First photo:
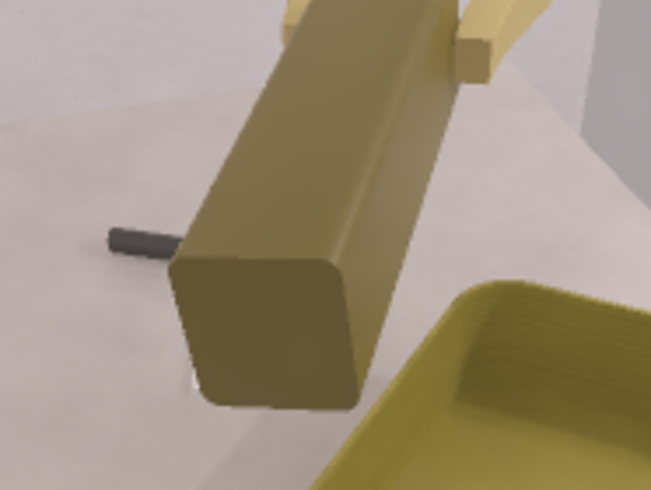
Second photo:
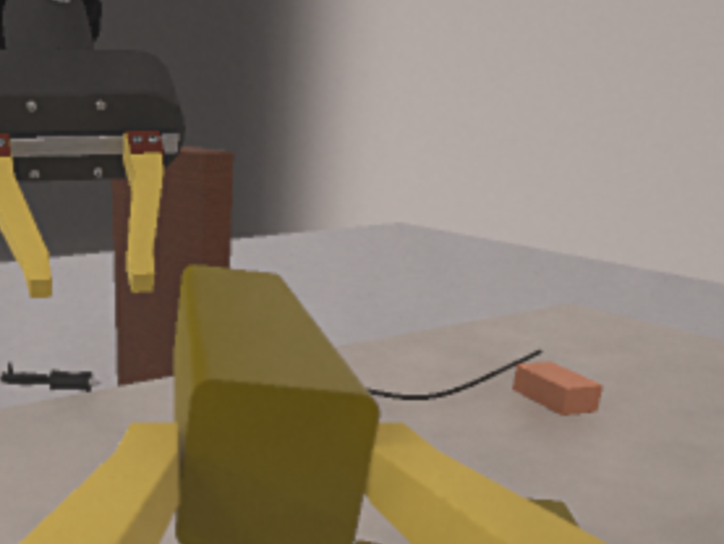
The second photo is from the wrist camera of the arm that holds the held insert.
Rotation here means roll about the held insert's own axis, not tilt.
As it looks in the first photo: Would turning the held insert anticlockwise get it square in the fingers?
no

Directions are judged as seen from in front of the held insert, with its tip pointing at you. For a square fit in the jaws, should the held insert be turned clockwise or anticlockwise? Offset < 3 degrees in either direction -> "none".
clockwise

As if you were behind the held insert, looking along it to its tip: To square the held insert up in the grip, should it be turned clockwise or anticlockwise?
anticlockwise
